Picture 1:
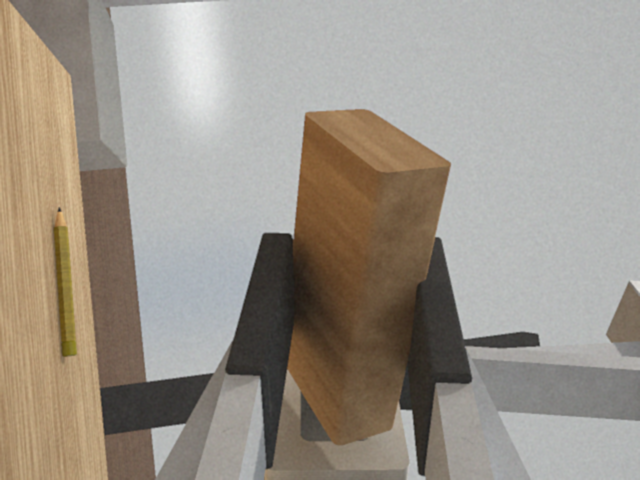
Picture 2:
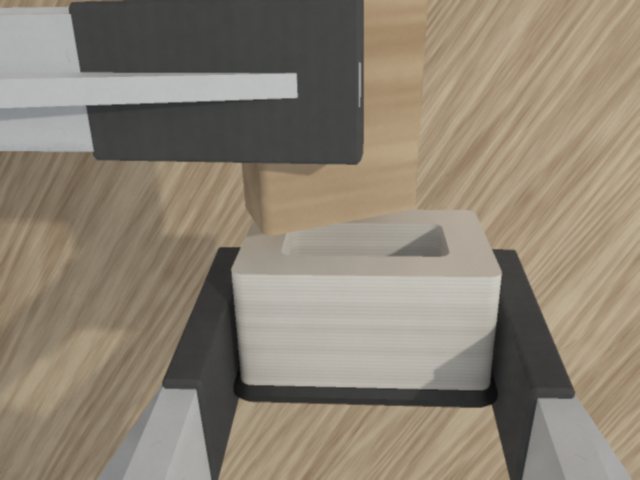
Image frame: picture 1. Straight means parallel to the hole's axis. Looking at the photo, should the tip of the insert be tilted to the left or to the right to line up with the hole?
To the right.

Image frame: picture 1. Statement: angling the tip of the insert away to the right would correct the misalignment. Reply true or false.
true

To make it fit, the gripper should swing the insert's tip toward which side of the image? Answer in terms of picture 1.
Right

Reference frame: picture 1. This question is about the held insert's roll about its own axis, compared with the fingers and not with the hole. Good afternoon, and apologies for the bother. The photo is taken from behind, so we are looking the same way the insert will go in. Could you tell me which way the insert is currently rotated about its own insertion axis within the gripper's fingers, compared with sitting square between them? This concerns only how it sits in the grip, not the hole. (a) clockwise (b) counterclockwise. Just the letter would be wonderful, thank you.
b

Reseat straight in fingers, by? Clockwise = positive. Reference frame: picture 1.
+29°

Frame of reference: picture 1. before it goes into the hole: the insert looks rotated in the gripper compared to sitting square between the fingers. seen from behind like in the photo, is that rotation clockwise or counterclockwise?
counterclockwise

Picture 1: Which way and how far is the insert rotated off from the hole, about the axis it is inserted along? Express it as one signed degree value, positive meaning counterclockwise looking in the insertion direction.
+25°

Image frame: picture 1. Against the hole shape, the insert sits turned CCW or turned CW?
CCW

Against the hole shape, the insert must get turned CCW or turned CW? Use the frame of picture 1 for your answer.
CW

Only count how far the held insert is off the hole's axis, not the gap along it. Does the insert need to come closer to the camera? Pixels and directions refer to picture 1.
No.
